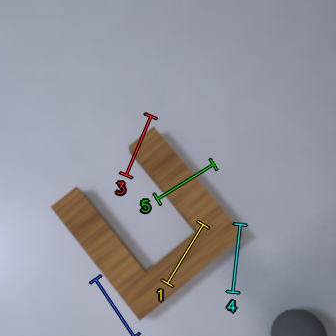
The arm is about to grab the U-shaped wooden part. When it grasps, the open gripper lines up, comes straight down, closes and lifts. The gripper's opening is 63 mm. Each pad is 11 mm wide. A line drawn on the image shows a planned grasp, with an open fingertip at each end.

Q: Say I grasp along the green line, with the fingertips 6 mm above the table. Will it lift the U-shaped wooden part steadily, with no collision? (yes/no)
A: yes
